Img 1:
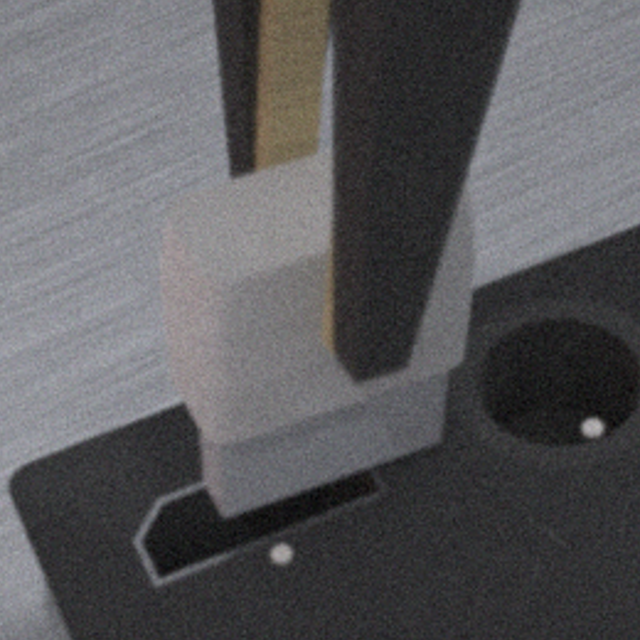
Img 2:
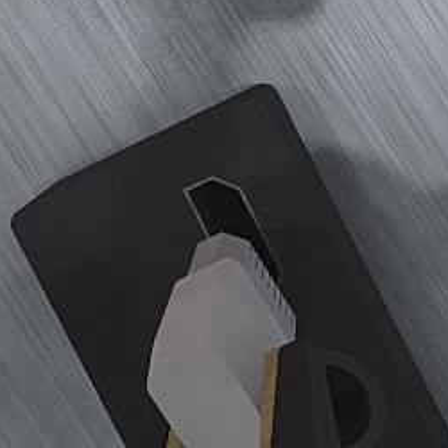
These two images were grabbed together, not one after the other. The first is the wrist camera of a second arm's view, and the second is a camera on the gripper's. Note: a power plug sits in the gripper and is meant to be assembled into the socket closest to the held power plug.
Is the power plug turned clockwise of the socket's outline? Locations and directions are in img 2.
No.

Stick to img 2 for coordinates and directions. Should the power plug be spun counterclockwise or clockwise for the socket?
Clockwise

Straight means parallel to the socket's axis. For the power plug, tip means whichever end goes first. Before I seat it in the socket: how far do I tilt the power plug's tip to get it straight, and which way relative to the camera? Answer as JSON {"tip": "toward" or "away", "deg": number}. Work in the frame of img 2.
{"tip": "away", "deg": 5}

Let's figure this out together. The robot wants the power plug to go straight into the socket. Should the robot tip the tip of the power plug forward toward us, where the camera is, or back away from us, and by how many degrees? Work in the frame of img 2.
Back away from us, 5 degrees.

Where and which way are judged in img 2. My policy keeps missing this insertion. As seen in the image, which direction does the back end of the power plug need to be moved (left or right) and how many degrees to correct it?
Left, 5 degrees

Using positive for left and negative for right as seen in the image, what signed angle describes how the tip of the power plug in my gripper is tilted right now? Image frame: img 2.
5°

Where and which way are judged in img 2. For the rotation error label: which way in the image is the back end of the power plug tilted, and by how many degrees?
Right, 5°

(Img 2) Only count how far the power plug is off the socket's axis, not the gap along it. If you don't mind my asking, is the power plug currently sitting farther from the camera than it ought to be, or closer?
farther

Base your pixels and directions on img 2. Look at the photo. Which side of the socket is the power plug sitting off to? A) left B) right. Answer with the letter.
B

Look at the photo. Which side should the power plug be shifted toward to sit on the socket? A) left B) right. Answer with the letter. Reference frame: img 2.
A

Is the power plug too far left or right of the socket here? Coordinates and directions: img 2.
right
